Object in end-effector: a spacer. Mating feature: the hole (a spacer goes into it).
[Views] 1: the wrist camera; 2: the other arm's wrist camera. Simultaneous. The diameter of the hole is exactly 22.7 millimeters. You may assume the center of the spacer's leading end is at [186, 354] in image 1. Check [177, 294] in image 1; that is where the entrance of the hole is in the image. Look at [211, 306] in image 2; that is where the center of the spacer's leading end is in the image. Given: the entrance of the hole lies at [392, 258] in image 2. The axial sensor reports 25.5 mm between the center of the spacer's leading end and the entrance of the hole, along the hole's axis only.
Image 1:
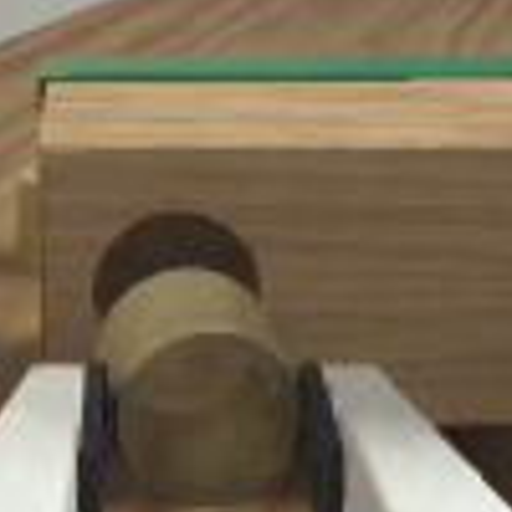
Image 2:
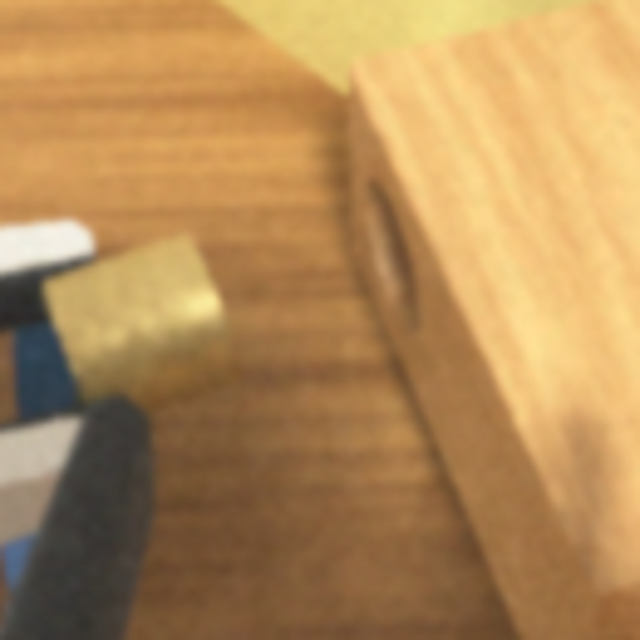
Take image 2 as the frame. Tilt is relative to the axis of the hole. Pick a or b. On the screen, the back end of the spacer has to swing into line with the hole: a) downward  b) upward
b

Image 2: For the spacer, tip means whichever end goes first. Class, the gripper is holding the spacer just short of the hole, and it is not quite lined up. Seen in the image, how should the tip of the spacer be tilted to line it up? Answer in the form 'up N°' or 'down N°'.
down 5.1°

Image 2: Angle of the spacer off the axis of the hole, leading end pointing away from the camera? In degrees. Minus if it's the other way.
0.4

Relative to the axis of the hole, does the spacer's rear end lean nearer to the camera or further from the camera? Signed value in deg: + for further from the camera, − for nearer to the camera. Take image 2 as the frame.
-0.4

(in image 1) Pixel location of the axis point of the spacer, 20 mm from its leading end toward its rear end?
[209, 419]

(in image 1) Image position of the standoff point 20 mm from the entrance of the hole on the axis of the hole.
[185, 339]

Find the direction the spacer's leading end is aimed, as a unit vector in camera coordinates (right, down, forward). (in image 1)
[-0.11, -0.25, 0.96]

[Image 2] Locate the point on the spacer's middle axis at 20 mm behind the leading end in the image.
[69, 359]

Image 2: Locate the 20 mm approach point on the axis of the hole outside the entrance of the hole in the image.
[251, 296]

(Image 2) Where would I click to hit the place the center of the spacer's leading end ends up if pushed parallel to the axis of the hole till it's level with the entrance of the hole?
[391, 257]

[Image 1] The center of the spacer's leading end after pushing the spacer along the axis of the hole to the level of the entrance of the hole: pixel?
[175, 295]

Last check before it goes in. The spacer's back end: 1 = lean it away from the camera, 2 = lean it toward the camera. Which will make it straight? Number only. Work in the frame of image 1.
2

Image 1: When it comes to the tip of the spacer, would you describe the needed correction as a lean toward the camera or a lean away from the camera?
Away

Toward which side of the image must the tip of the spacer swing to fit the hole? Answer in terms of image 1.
Right

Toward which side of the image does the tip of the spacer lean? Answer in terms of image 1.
Left
